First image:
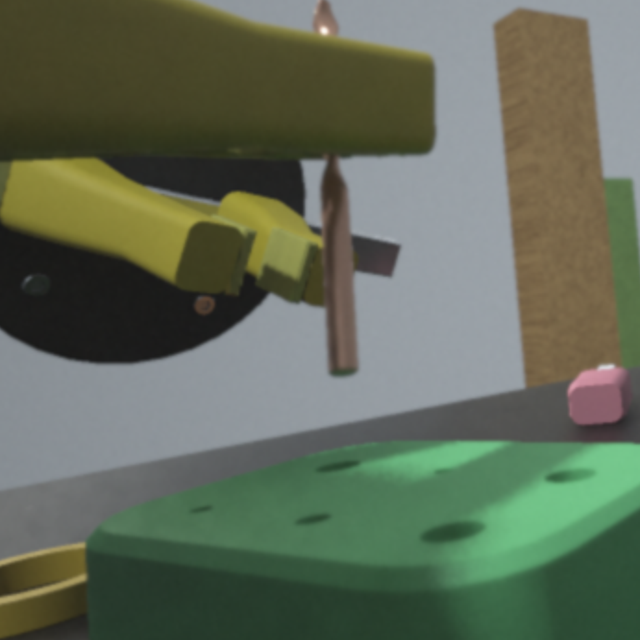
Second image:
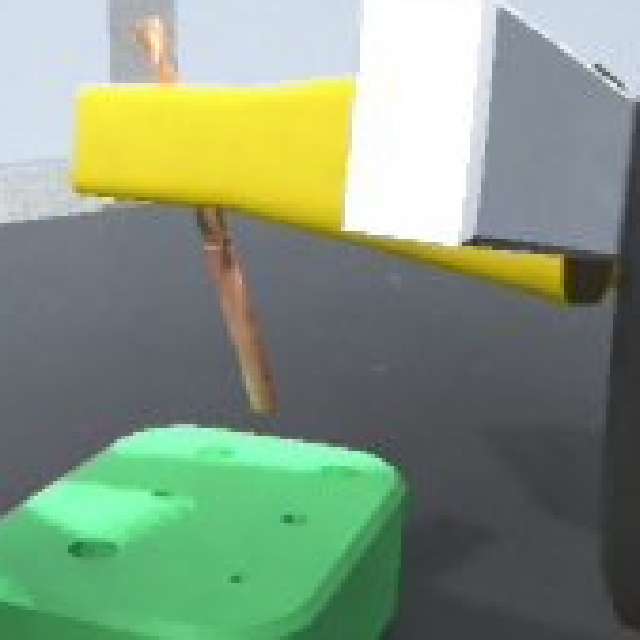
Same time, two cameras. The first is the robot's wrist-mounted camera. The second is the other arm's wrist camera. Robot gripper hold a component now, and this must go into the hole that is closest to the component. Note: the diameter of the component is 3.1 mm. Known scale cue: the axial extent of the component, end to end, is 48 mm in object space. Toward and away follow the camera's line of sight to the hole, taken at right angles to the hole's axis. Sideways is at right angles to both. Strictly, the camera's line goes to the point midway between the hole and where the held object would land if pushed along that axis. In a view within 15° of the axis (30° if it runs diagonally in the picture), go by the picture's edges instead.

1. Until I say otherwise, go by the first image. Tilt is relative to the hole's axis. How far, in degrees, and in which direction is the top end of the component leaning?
2° to the right
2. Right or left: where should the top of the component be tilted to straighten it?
left
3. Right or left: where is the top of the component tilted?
right
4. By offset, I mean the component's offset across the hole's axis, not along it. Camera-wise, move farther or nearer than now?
Nearer
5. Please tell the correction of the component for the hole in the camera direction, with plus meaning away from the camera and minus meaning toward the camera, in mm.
-2.6 mm
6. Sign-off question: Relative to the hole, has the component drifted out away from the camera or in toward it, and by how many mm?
Out away from the camera, 2.6 mm
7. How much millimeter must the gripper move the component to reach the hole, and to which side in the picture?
3.9 mm to the left
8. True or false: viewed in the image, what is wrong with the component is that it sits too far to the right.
True
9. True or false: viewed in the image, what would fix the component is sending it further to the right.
False
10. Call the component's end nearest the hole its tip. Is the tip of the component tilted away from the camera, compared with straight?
No
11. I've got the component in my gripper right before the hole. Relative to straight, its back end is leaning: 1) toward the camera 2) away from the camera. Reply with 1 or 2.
2
